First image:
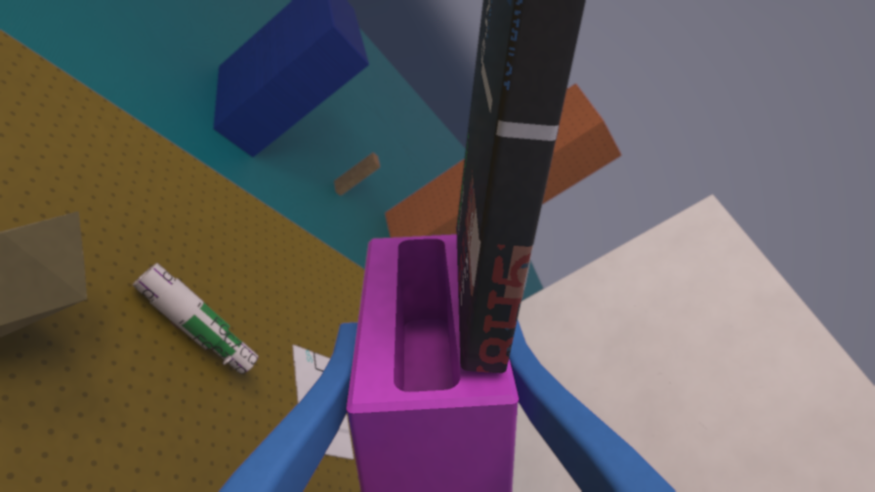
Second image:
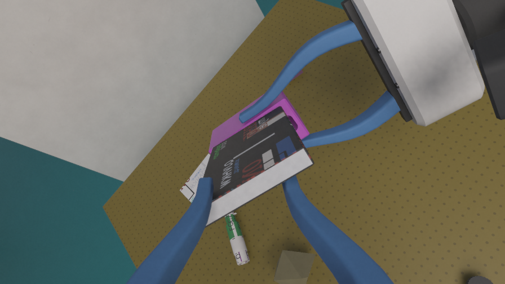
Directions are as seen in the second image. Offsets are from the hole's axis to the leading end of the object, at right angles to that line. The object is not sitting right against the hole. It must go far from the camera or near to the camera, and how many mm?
Far from the camera, by 15 mm.

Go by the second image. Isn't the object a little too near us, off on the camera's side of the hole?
Yes

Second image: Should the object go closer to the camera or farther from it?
Farther

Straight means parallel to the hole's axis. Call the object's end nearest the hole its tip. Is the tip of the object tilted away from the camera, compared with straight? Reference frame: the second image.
Yes

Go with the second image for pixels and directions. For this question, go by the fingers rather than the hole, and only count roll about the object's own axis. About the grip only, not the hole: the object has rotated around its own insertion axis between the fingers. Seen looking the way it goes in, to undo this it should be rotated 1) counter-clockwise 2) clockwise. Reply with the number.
2

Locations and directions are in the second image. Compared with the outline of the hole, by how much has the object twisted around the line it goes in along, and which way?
Clockwise, 3°.

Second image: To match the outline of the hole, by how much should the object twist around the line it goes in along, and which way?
Anticlockwise, 3°.

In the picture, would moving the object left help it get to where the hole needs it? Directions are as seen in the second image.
No

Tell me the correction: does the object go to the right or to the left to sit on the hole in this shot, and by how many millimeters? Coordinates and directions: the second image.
To the right, 8 millimeters
